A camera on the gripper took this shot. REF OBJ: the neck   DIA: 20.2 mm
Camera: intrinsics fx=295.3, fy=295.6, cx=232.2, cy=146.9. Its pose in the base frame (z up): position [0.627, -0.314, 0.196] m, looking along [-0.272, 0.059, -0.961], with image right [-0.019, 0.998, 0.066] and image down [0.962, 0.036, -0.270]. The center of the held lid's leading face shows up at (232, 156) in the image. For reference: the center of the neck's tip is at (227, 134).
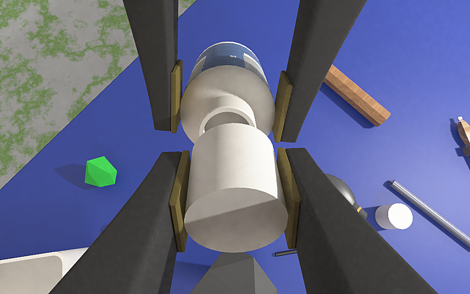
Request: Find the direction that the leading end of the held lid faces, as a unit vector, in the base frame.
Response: [-0.81, -0.01, -0.58]

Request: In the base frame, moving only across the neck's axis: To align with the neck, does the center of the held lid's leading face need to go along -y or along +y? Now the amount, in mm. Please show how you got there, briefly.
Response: Move right ≈ -1.7 mm, along [-0.03, 1.00, 0.06]
Move to the far side ≈ -0.7 mm, along [0.70, 0.07, -0.71]
y: -1.7 × 1.0 + -0.7 × 0.07 = -1.7 mm
So: -y, 1.7 mm

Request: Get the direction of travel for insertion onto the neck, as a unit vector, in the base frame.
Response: [-0.71, 0.02, -0.70]

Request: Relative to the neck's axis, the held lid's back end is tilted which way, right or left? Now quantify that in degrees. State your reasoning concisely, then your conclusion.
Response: Leading end at (232, 156)
20 mm back along its center line: (235, 208)
If it were straight, that would be at (234, 198)
The difference has a component of 1.6 px right
At about 4.04 px/mm, that's 1.6 / 4.04 = 0.4 mm
Its back end leans asin(0.4 / 20) = 1° that way, so its leading end points left
So: right, 1 deg

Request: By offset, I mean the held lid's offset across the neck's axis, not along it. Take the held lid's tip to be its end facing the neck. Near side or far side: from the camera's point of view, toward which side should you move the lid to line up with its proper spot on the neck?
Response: Near side

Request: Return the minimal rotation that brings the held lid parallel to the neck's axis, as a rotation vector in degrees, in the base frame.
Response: [1, -9, -1]

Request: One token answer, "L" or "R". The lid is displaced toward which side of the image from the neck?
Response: R

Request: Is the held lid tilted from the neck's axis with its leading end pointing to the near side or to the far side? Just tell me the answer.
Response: near side

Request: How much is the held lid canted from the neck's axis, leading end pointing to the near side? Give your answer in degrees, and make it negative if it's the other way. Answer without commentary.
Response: 9
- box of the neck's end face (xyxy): [199, 107, 255, 158]
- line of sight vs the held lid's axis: 41 deg
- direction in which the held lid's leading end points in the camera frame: [-0.03, -0.63, 0.78]
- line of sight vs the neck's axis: 27 deg
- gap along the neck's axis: 13.6 mm
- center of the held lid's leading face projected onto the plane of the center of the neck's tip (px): (232, 135)
